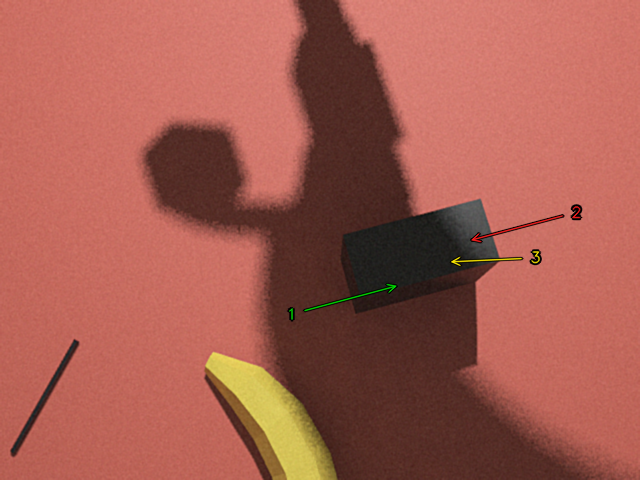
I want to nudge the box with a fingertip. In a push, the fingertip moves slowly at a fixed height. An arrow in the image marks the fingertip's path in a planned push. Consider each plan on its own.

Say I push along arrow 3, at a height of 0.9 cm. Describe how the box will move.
It slides along with almost no turn.

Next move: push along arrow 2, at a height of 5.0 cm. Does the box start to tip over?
No.
